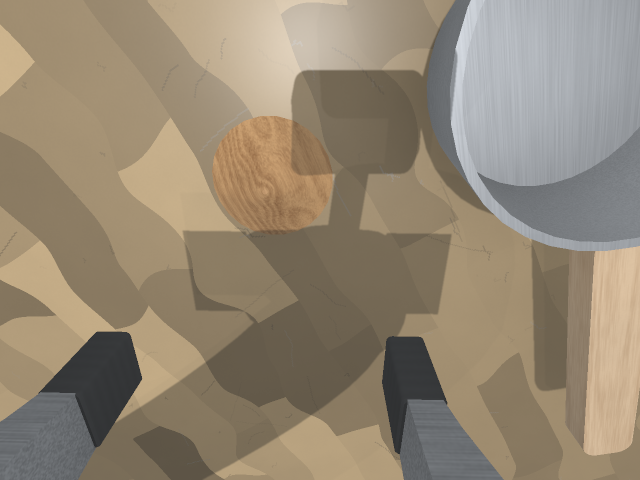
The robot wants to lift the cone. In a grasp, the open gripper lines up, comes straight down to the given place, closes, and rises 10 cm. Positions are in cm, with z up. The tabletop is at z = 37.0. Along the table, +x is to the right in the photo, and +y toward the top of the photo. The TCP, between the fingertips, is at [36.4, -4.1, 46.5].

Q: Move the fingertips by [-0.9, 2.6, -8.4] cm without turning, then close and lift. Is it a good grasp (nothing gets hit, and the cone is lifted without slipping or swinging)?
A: No

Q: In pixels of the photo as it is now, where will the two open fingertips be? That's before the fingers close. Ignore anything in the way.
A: [199, 177] and [339, 178]

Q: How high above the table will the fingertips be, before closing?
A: 1.1 cm

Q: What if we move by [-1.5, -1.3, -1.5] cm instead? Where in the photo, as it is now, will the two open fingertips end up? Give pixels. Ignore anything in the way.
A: [123, 356] and [325, 359]

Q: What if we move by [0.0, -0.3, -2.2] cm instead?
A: [174, 314] and [372, 317]

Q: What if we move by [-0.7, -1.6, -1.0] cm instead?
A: [142, 373] and [352, 377]

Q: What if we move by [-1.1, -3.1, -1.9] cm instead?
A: [151, 388] and [335, 392]

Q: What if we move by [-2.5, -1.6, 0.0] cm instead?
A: [62, 399] and [288, 404]

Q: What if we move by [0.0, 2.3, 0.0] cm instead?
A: [116, 279] and [391, 283]

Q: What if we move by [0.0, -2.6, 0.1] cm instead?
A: [155, 429] and [377, 434]
